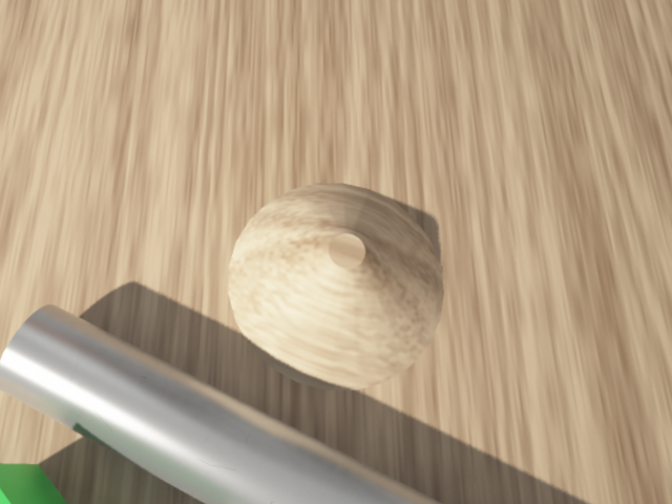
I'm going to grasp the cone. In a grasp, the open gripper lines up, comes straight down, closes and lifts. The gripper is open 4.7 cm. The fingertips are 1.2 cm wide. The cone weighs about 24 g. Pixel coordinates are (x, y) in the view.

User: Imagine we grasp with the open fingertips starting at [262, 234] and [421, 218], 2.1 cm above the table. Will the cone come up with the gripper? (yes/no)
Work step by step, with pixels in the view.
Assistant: Way in: clear.
The fingers overlap it by 0.7 cm from their tips.
They meet a corner or a slope.
That's too steep for friction to hold.
Answer: no
